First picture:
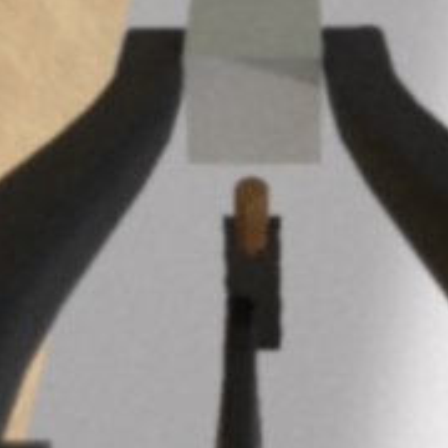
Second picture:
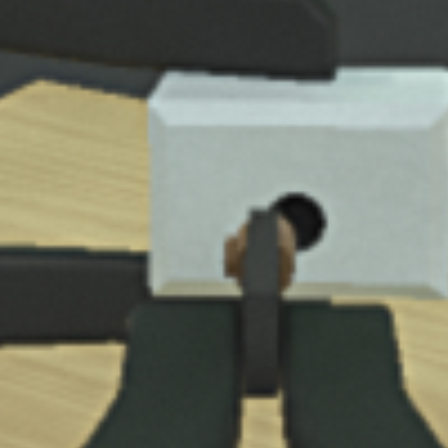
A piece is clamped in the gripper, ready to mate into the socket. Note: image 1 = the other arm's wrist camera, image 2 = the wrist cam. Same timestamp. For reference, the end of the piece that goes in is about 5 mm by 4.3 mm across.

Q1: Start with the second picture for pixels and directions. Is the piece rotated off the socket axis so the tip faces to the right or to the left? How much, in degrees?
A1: left, 4°
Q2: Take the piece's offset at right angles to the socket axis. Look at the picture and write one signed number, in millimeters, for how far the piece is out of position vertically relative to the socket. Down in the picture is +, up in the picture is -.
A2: -0.6 mm
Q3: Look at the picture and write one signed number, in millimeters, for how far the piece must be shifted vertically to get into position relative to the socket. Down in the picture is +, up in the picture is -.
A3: +0.6 mm
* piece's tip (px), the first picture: (251, 187)
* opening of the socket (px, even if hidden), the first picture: (245, 119)
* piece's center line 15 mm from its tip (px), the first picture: (253, 275)
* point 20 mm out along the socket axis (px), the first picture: (247, 248)
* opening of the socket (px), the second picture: (295, 222)
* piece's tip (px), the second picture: (265, 241)
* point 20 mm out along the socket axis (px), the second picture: (274, 288)
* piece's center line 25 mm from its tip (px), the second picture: (261, 333)
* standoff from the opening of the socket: 9.1 mm
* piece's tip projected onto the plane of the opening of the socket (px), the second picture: (275, 213)
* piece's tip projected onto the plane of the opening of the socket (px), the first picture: (250, 126)
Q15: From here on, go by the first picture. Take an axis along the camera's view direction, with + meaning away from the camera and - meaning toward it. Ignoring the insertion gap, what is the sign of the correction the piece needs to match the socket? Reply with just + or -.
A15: +
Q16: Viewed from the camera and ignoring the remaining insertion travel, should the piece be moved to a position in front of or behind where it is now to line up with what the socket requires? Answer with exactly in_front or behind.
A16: behind
